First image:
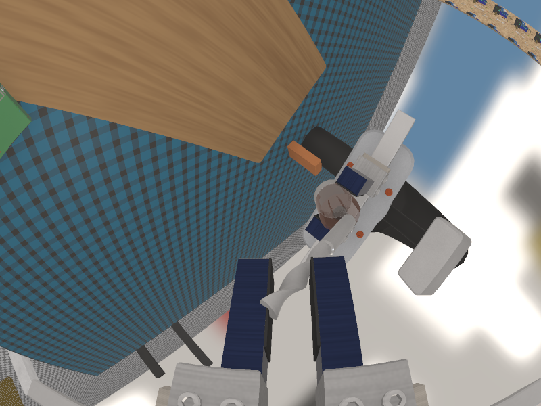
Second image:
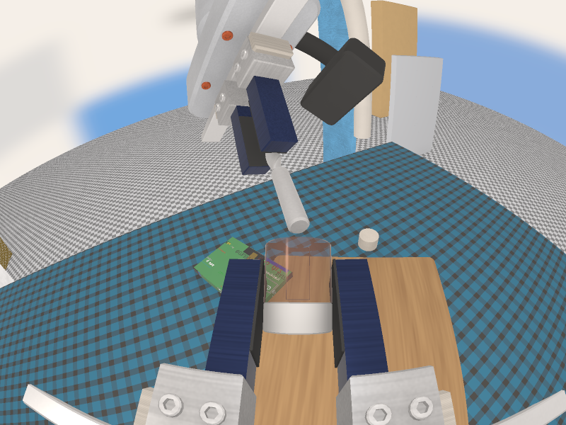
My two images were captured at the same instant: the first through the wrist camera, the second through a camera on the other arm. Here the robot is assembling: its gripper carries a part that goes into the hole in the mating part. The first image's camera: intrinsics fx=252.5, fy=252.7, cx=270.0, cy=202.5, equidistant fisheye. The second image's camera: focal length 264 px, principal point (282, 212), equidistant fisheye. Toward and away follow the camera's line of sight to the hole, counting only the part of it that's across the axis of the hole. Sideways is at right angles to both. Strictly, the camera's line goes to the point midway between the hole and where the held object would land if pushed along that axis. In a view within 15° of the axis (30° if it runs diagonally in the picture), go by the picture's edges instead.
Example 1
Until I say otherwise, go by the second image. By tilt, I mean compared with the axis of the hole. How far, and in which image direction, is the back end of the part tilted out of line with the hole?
14° to the left

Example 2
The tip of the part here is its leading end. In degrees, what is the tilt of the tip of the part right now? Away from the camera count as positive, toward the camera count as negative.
-27°

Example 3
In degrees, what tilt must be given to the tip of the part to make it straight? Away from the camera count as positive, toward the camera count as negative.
+27°

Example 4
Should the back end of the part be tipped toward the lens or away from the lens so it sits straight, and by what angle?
Toward the lens, 27°

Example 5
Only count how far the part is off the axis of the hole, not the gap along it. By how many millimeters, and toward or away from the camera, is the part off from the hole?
3.4 mm toward the camera.

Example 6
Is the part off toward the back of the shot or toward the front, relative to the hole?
Toward the front

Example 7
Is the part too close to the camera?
Yes.
